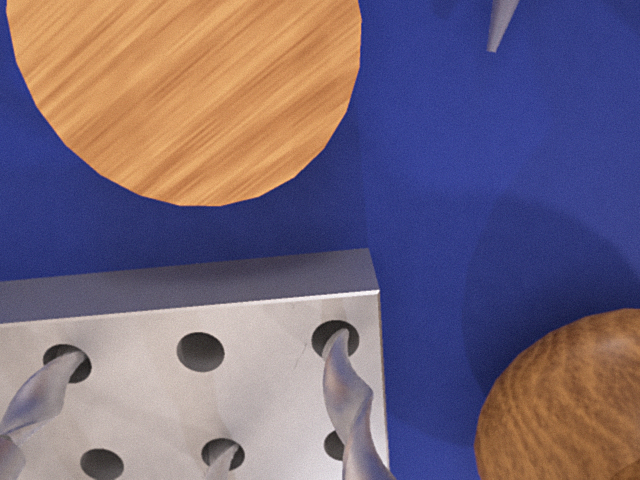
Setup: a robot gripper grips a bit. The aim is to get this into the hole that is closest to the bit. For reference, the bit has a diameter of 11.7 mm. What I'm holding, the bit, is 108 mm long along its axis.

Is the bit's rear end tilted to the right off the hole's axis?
Yes
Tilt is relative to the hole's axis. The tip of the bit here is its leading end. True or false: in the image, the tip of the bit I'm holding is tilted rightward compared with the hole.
False
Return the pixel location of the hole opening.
(335, 340)
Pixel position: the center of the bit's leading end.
(335, 345)
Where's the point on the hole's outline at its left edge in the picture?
(311, 342)
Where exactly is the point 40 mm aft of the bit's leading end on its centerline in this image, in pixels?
(364, 456)
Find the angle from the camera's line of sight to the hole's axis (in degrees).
34 degrees
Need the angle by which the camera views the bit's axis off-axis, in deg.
35 degrees
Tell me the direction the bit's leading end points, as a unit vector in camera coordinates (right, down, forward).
[-0.12, -0.37, 0.92]
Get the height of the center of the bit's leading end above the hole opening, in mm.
2.1 mm
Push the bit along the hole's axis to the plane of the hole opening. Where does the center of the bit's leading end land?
(335, 340)
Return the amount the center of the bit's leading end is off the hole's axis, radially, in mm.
0.1 mm
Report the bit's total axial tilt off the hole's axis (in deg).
6 degrees
